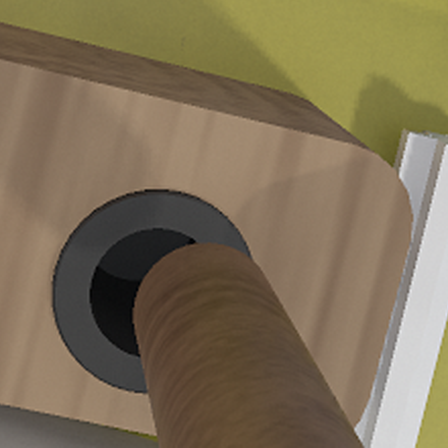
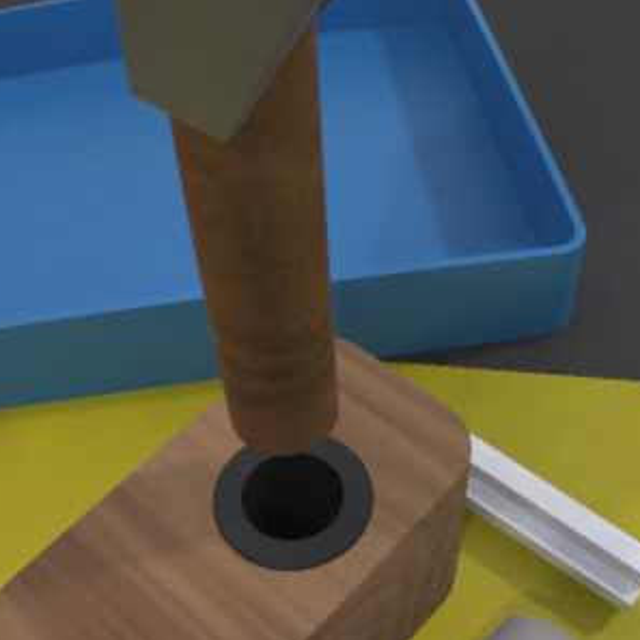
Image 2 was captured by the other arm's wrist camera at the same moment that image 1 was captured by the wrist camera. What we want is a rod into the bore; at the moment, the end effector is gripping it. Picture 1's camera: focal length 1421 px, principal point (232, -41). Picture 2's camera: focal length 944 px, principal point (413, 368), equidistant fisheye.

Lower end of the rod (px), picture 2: (284, 410)
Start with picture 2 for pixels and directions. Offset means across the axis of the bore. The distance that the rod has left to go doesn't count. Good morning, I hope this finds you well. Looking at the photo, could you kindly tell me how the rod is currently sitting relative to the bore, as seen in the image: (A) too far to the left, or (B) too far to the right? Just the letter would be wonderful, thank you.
B
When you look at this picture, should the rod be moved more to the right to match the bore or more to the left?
left
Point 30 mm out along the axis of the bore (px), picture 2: (274, 384)
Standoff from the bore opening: 17.1 mm
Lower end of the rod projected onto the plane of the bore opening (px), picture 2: (293, 469)
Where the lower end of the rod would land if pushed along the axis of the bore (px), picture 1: (190, 275)
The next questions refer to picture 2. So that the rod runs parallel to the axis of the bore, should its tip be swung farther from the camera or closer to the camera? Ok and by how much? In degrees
0°
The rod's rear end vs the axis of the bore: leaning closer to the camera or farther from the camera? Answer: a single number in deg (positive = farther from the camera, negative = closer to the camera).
0
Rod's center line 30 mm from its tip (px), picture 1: (238, 402)
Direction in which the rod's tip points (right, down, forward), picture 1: [-0.13, -0.05, 0.99]
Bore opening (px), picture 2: (292, 495)
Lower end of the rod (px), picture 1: (204, 313)
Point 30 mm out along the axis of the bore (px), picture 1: (176, 369)
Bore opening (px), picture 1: (155, 293)
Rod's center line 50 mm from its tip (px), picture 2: (249, 152)
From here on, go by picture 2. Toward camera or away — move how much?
5.0 mm toward the camera.
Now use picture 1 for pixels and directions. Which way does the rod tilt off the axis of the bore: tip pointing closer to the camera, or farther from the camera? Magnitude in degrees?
0°
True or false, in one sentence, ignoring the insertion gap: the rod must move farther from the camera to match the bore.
True, it must move farther from the camera.
